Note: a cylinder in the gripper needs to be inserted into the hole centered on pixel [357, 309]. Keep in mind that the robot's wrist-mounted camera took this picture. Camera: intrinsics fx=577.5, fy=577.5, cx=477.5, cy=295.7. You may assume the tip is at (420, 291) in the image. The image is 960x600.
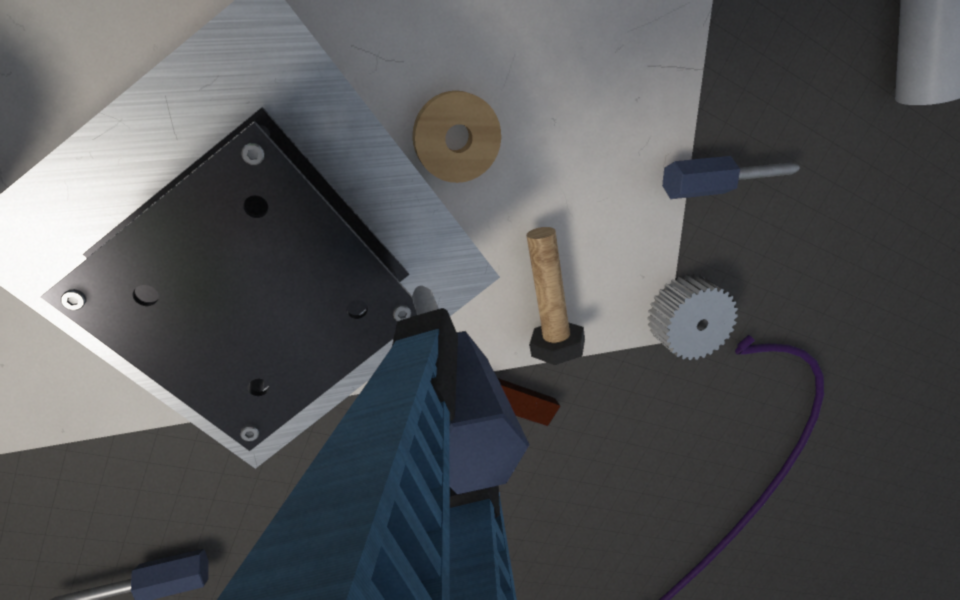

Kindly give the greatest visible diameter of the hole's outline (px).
21

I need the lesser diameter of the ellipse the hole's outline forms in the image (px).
19

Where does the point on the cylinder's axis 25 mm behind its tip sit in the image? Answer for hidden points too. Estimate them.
(435, 331)

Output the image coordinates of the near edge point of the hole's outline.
(354, 300)

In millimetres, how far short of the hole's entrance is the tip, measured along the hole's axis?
8.4 mm

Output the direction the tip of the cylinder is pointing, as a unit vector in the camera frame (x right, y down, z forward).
[-0.24, -0.42, 0.88]

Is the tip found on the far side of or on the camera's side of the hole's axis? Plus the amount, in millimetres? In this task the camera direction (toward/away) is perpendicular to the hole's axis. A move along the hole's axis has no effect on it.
3.5 mm to the camera's side

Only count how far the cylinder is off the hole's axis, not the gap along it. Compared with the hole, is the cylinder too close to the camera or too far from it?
Too close

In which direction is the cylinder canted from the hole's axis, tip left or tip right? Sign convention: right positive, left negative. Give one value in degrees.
+2

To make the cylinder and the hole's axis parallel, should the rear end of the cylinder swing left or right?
Right

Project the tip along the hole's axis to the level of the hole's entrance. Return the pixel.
(415, 280)
